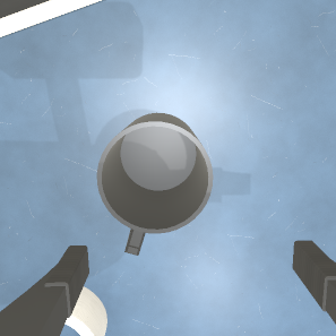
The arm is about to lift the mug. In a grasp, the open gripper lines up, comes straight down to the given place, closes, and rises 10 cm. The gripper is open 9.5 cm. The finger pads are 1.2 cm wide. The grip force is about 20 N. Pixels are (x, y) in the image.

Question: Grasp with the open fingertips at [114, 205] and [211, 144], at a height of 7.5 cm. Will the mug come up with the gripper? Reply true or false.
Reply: true
